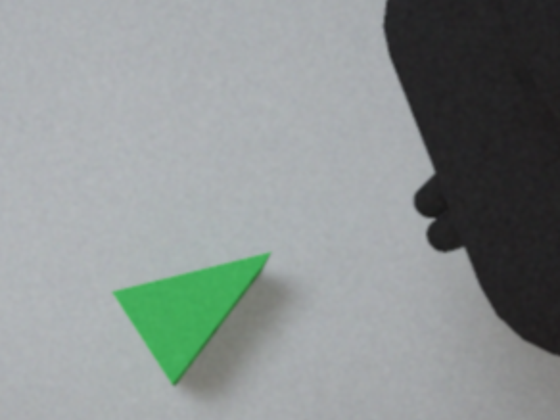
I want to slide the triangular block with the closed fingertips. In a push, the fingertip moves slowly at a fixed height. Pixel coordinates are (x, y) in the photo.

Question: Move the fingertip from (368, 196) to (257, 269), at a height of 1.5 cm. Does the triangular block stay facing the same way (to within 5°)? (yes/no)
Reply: yes

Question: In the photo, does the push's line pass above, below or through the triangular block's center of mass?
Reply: Through it
